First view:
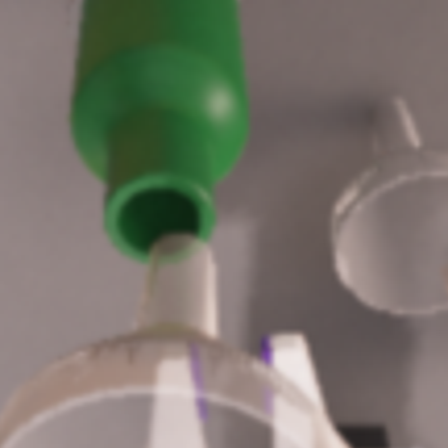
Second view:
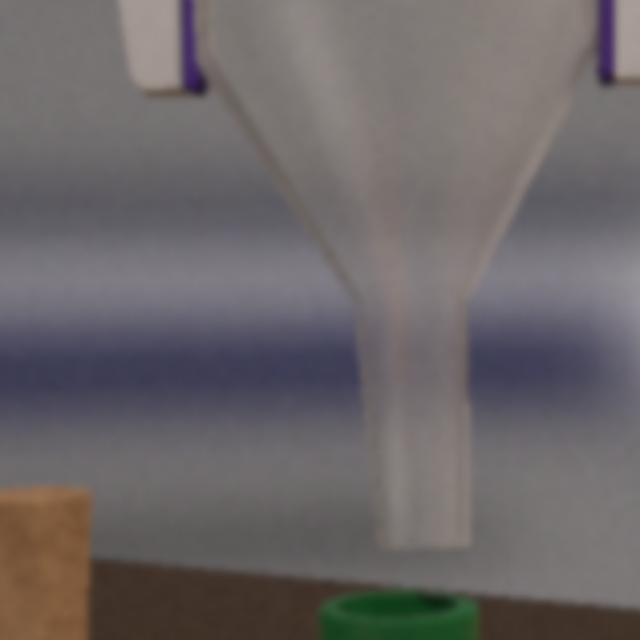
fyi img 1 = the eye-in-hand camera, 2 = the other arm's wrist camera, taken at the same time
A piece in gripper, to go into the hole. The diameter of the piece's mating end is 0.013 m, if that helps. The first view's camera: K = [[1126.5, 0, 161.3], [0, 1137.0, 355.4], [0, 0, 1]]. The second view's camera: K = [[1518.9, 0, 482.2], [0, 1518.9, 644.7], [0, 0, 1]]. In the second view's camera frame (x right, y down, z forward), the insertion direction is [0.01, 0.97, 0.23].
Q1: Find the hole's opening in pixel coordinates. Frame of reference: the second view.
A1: (397, 604)

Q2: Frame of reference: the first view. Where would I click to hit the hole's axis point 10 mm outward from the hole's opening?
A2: (159, 259)

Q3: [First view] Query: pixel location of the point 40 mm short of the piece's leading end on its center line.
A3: (169, 411)

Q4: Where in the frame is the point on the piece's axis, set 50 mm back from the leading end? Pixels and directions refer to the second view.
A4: (401, 101)

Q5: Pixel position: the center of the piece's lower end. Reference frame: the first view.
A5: (180, 261)

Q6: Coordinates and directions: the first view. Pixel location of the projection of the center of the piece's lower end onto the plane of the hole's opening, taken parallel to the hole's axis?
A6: (180, 235)

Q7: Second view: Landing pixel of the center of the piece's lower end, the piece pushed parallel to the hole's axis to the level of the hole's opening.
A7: (424, 609)

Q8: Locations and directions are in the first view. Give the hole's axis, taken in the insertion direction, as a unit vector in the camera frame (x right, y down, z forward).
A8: [0.00, -0.68, 0.73]

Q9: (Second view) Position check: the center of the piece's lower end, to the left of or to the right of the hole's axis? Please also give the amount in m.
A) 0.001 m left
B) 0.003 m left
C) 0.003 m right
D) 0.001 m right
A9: C

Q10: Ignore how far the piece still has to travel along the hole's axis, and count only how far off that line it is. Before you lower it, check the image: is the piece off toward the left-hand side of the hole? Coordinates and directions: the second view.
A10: No

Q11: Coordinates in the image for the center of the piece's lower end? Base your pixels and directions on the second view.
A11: (423, 548)

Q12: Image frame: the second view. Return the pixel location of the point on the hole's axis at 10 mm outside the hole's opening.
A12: (395, 520)

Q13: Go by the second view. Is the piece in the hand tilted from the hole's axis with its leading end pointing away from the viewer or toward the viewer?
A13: Toward

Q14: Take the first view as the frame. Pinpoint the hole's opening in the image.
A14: (159, 222)

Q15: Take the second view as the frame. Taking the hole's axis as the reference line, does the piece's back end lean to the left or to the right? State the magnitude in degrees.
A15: Left, 1.7°

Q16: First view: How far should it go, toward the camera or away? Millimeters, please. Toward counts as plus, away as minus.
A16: +3 mm

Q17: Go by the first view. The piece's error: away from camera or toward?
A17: Away from the camera.

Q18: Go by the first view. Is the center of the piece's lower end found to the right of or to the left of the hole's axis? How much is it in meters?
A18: Right, 0.004 m
